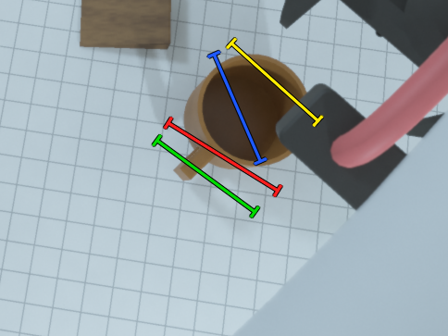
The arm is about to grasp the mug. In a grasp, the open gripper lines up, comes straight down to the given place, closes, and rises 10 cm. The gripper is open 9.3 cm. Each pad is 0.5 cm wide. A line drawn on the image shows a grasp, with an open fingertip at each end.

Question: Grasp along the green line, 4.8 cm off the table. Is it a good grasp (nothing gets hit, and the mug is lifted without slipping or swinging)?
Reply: Yes.
